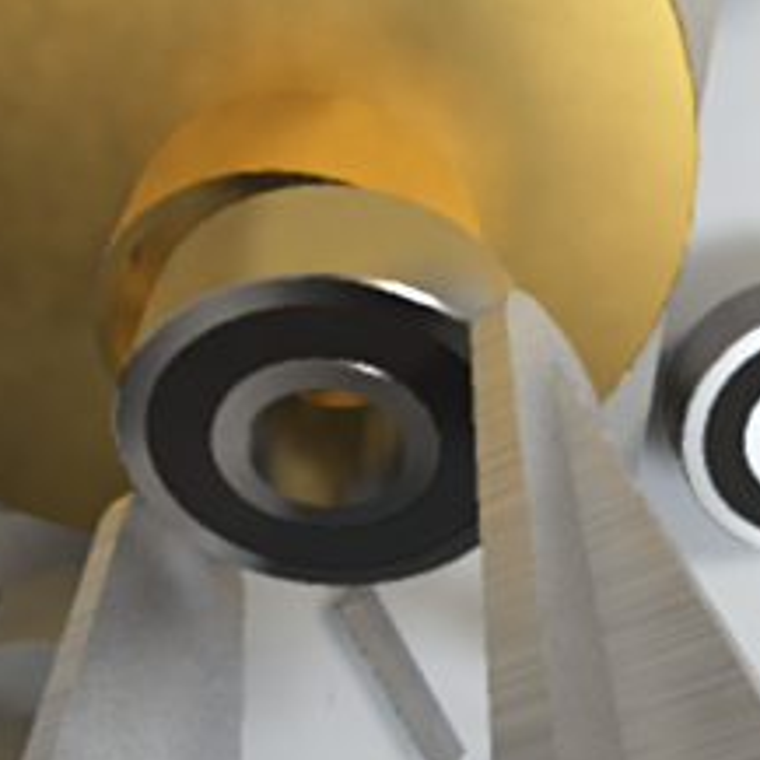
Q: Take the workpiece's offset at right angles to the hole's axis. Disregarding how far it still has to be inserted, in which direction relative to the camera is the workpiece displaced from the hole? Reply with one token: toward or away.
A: toward
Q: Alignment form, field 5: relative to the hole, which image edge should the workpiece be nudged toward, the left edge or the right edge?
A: Left edge
